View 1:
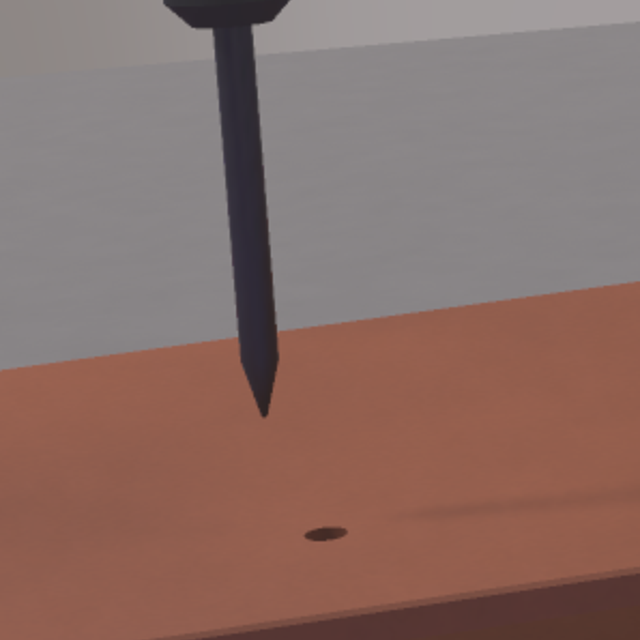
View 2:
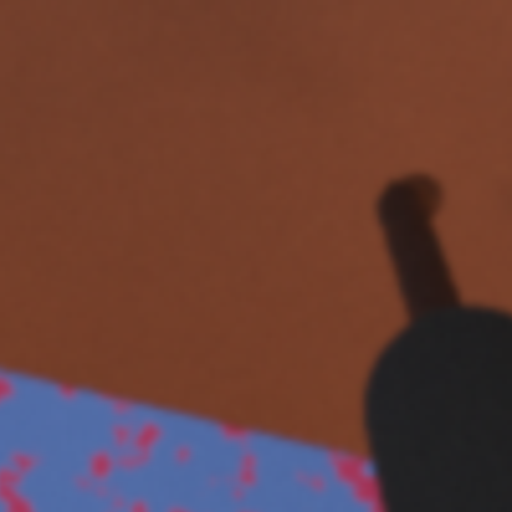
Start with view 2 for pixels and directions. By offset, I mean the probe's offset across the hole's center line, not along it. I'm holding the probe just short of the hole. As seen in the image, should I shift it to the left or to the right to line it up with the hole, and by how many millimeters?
To the right, 1 mm

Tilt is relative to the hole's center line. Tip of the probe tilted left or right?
Left

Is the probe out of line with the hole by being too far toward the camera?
Yes

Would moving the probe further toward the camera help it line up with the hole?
No

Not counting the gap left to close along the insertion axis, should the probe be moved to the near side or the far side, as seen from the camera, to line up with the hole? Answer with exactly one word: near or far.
far

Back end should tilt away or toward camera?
away

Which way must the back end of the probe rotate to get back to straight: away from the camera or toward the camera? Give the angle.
Away from the camera, 2°
